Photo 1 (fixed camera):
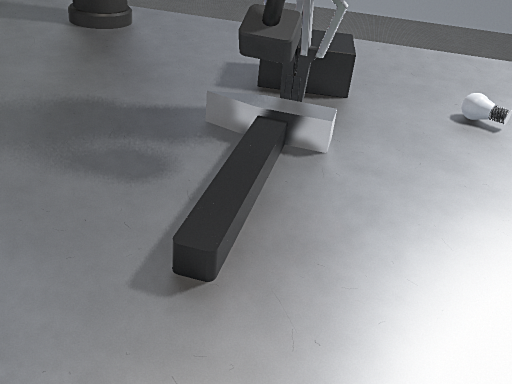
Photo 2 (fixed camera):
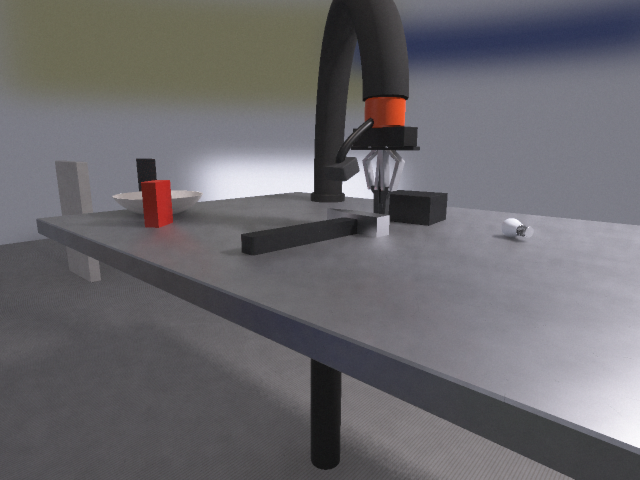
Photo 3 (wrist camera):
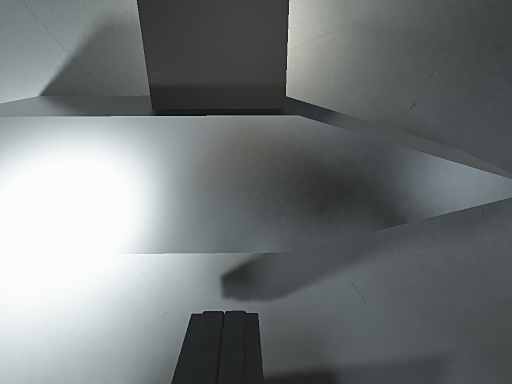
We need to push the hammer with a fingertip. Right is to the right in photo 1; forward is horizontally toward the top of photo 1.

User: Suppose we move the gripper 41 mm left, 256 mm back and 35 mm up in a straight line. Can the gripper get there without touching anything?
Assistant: No.
